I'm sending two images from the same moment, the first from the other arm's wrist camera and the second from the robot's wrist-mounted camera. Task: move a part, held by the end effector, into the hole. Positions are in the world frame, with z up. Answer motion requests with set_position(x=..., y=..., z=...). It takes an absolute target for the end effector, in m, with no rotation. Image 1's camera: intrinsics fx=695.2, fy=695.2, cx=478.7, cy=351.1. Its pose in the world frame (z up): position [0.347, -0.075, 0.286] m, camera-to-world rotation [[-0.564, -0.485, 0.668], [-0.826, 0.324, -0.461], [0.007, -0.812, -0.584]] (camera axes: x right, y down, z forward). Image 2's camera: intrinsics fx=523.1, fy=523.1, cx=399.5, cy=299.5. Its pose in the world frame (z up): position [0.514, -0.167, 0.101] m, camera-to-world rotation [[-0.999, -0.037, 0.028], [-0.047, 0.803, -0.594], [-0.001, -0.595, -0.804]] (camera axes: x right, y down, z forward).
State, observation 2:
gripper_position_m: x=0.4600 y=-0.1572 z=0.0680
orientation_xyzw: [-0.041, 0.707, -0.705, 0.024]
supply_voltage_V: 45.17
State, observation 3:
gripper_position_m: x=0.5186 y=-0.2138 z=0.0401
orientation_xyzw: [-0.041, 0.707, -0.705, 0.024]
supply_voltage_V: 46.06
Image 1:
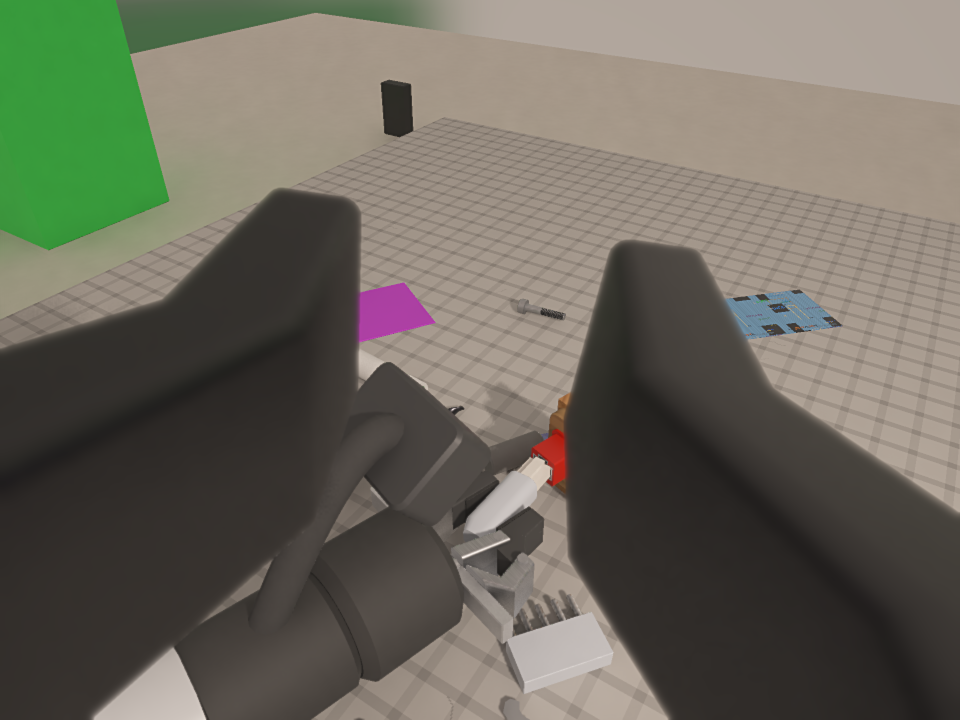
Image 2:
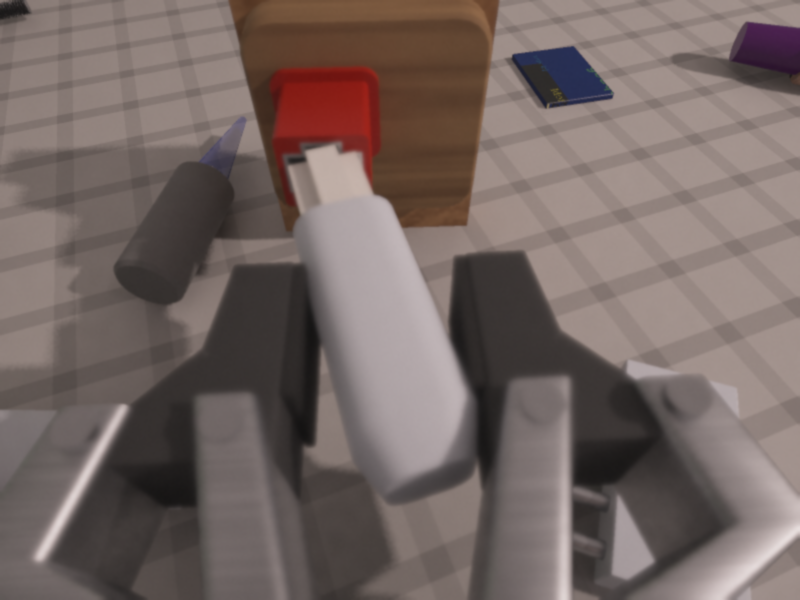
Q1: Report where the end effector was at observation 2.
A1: x=0.4600 y=-0.1572 z=0.0680
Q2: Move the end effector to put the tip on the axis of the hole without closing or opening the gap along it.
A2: set_position(x=0.5187, y=-0.2138, z=0.0388)
